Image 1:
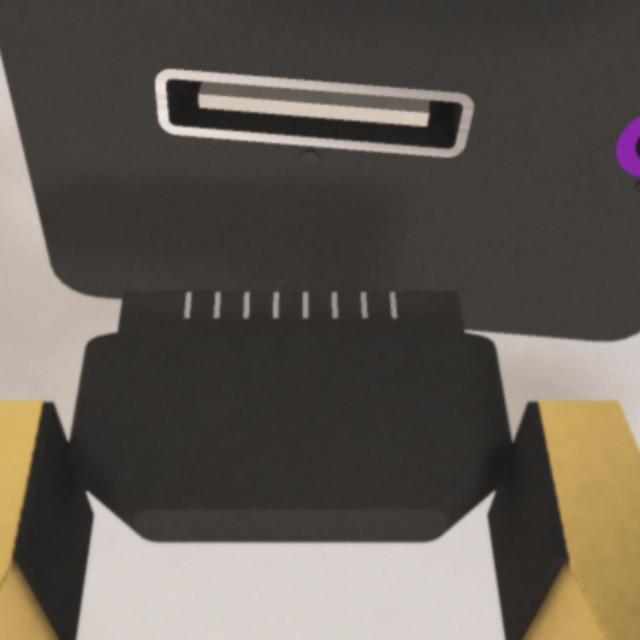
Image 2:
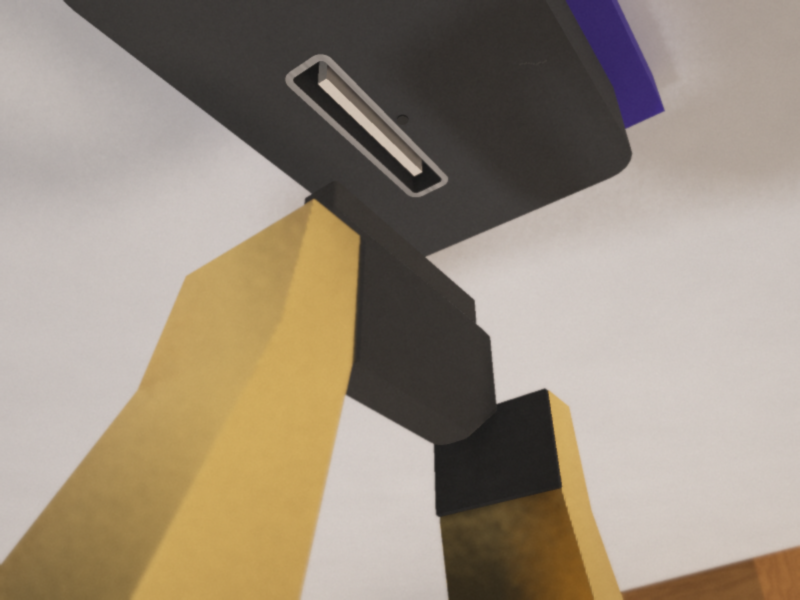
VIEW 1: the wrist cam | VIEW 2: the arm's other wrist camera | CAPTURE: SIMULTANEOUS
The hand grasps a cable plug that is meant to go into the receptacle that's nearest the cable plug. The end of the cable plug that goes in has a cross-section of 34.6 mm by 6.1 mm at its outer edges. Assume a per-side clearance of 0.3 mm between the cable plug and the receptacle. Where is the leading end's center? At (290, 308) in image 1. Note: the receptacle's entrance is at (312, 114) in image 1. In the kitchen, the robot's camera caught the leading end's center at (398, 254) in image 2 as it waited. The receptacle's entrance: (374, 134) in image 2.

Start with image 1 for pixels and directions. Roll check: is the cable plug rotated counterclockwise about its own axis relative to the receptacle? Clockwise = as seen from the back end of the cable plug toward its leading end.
yes
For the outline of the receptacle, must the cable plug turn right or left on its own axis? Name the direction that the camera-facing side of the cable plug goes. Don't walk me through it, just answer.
right
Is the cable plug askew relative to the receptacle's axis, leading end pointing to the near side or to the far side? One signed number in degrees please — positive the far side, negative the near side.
-1
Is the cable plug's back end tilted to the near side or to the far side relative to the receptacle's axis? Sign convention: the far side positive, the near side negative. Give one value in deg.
1
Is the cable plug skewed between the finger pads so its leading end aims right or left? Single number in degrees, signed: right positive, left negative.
0
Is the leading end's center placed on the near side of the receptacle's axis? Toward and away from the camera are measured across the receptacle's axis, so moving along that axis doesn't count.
no
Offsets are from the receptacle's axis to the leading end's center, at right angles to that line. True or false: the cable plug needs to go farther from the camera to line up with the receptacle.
False
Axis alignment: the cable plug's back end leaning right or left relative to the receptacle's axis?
right
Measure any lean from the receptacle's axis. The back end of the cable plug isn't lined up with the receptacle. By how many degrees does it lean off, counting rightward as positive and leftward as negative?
+5°
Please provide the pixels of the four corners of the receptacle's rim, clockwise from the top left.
(164, 77), (464, 102), (454, 149), (168, 125)
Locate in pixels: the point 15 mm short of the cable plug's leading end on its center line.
(290, 427)
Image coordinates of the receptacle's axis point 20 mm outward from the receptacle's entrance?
(299, 227)
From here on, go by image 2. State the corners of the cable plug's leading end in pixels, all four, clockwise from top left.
(302, 198), (335, 177), (476, 300), (446, 312)
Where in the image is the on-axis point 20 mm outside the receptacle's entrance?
(374, 223)
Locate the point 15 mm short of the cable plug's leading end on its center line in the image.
(397, 336)
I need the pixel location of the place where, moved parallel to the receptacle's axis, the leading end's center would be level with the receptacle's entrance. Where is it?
(394, 123)
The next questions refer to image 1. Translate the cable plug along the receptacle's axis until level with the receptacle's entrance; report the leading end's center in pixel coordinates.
(310, 143)
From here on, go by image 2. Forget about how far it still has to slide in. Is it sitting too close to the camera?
Yes
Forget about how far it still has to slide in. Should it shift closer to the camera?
No
